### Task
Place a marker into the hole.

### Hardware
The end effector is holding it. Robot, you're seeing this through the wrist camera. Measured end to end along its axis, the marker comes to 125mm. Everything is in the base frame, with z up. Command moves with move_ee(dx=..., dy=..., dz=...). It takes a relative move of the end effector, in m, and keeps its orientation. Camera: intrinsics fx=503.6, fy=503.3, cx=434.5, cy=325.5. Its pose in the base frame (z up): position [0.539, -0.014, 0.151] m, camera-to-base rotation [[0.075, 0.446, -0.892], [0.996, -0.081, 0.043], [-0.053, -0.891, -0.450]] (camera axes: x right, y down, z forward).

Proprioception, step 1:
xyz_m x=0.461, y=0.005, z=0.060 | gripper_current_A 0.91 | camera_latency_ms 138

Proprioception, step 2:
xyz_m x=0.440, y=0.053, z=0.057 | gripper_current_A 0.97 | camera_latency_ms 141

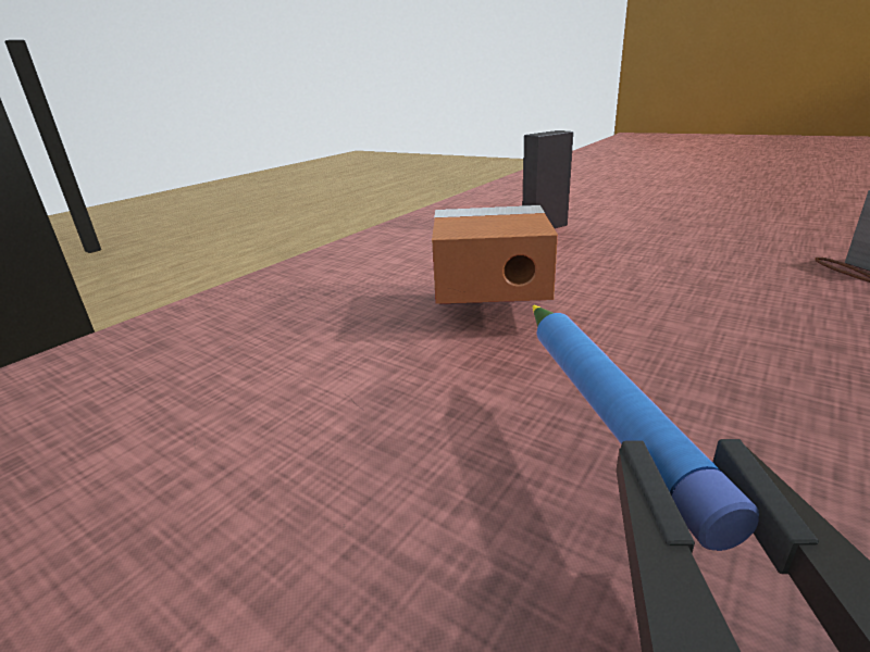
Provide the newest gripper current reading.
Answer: 0.97 A
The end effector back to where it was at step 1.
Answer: move_ee(dx=0.021, dy=-0.048, dz=0.003)
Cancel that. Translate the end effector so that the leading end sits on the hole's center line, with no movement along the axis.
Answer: move_ee(dx=0.000, dy=-0.001, dz=0.000)
